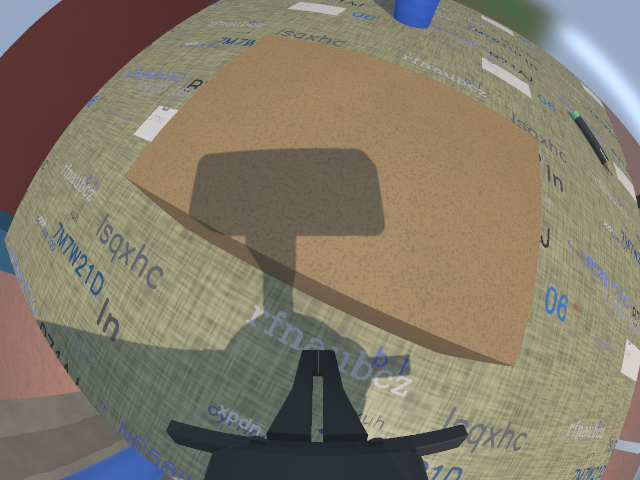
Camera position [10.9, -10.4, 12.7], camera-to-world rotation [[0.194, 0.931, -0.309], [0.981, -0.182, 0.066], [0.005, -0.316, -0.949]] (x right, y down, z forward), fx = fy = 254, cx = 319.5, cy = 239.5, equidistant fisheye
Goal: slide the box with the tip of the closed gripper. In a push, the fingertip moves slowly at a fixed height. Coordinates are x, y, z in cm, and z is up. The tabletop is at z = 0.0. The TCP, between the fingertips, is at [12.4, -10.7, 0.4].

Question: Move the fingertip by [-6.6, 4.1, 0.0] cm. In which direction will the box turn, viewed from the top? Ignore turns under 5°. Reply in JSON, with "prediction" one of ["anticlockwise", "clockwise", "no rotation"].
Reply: {"prediction": "anticlockwise"}

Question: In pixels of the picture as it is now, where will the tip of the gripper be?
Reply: [369, 211]

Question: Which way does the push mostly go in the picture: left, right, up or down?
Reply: up

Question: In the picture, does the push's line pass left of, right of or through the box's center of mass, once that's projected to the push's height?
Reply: Right of it
